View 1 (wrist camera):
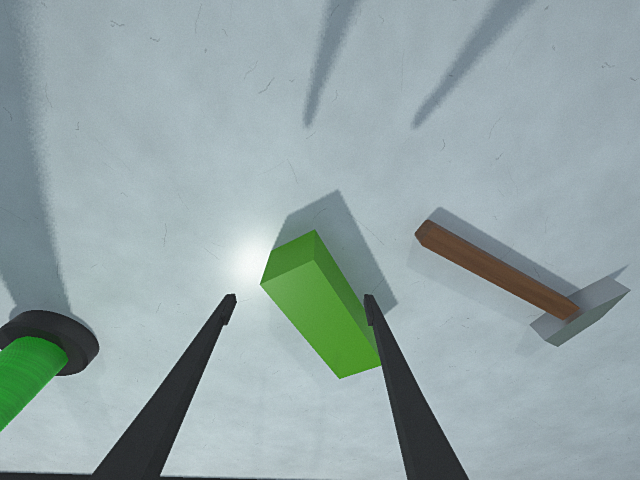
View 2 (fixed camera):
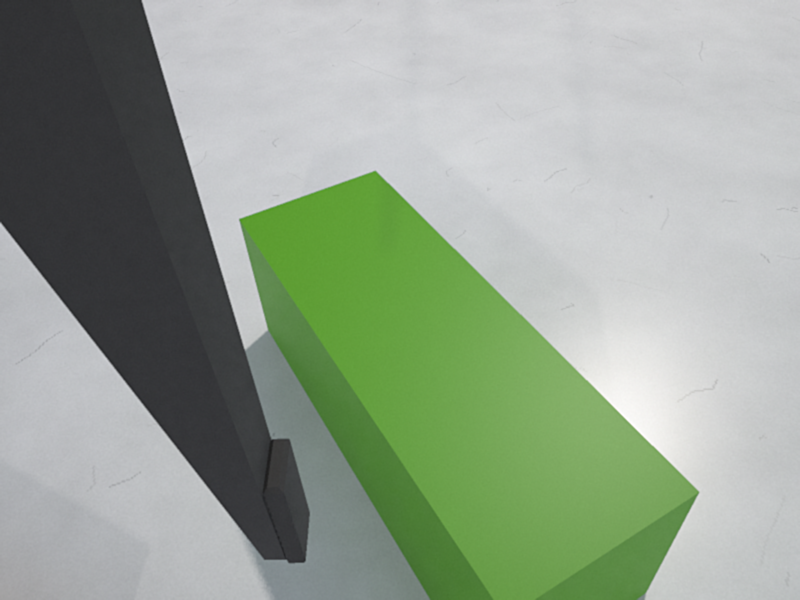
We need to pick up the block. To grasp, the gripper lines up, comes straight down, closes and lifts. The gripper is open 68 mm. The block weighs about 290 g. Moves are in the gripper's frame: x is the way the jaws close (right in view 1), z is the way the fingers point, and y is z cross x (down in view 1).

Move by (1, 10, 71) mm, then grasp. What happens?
A finger catches its edge, and pushes it aside.
